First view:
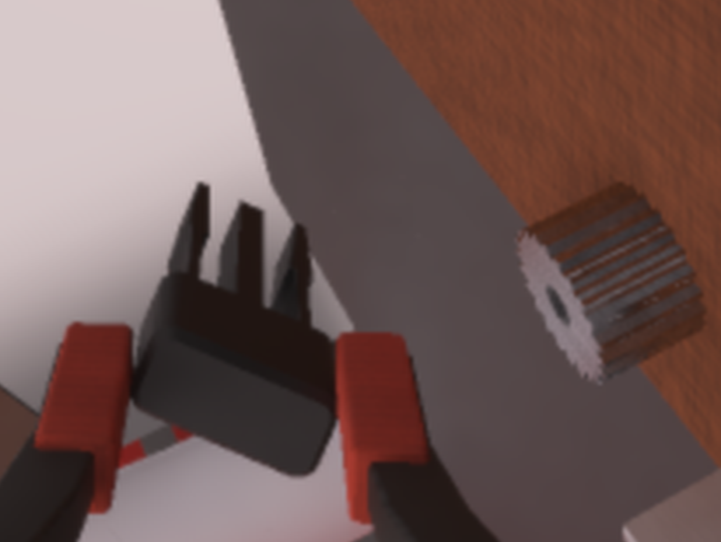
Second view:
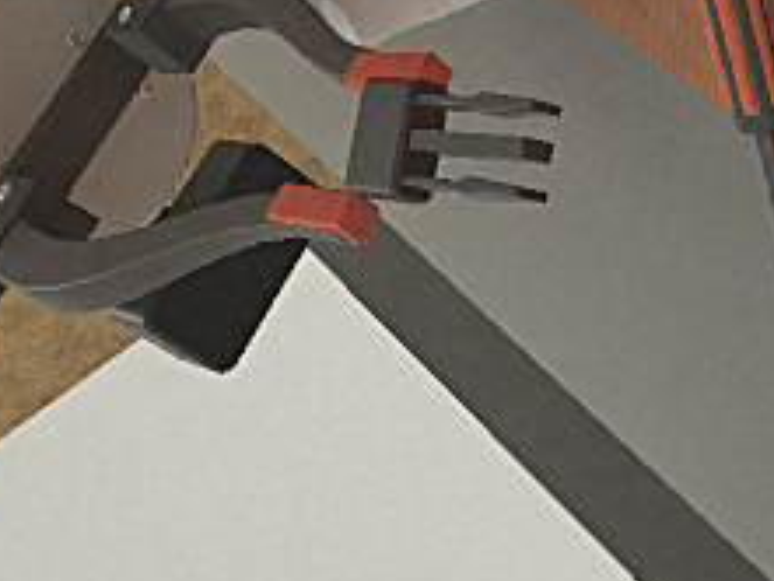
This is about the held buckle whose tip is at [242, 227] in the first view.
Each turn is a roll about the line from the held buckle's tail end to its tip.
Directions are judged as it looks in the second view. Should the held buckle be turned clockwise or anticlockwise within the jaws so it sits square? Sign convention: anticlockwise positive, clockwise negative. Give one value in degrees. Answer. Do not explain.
-22
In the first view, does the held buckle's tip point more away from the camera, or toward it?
Away
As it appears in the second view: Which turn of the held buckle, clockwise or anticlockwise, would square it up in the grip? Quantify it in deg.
Clockwise, 22°
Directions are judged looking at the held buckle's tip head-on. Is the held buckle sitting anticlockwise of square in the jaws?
Yes
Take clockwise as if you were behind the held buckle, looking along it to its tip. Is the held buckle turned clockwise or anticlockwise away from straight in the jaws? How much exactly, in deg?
Clockwise, 22°
